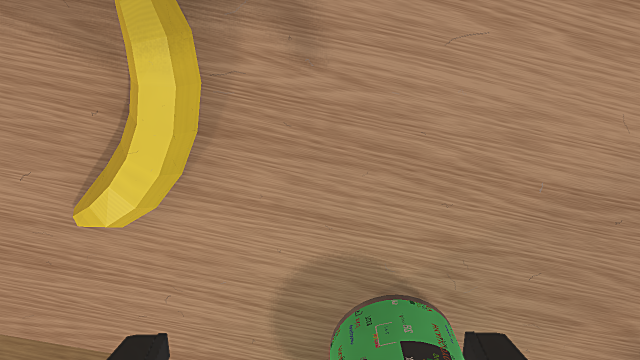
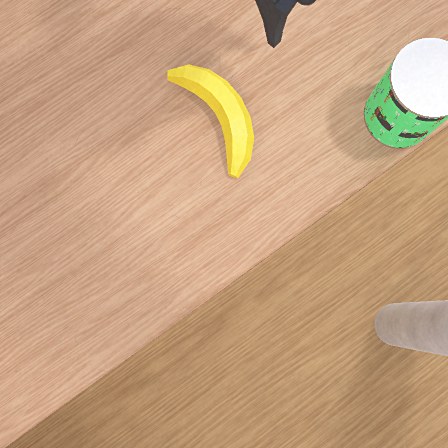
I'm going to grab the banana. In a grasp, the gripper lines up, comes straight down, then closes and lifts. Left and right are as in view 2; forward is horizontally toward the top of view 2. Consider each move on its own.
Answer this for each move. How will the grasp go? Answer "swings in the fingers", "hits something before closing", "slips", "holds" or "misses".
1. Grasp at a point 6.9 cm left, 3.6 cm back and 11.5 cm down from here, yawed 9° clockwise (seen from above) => misses
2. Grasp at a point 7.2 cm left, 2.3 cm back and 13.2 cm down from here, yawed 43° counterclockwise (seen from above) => hits something before closing
